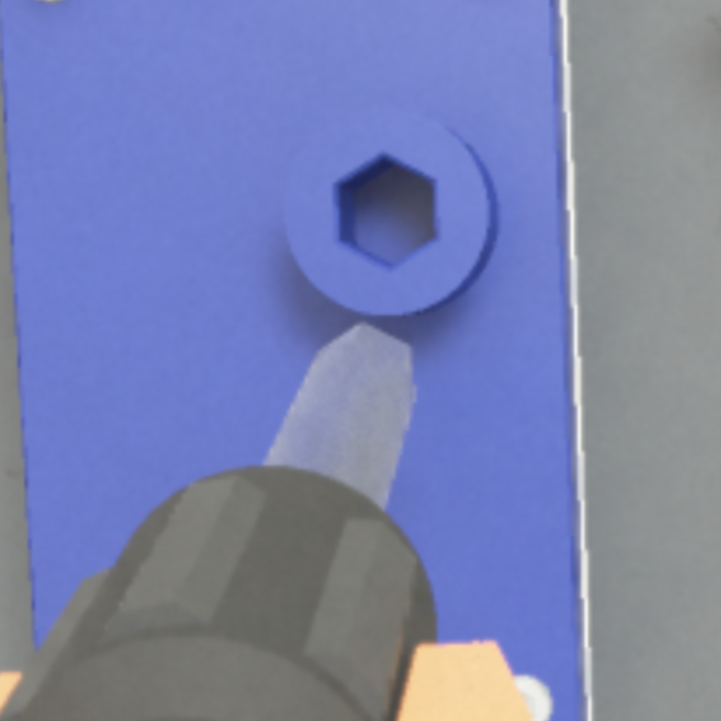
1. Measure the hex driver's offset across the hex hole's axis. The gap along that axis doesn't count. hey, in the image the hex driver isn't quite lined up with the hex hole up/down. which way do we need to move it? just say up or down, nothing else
up
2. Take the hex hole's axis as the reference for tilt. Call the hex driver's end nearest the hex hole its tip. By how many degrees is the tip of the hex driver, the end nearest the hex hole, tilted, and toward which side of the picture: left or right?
3.1° to the left
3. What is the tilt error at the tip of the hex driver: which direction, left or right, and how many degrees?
Left, 3.1°
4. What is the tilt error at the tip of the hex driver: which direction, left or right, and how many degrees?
Left, 3.1°
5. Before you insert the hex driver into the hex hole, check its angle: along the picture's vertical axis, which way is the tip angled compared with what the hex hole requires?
Up
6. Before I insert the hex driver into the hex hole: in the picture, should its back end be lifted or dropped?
Lifted
